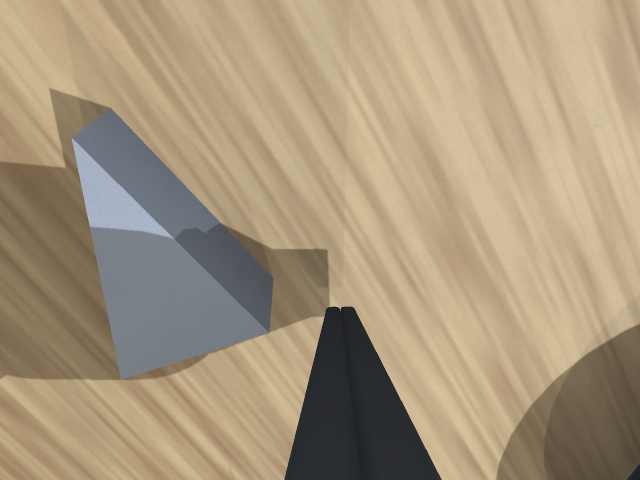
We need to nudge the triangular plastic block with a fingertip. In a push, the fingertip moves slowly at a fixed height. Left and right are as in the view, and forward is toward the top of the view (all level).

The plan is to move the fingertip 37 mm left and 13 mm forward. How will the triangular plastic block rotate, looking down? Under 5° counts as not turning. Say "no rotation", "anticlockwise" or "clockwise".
clockwise
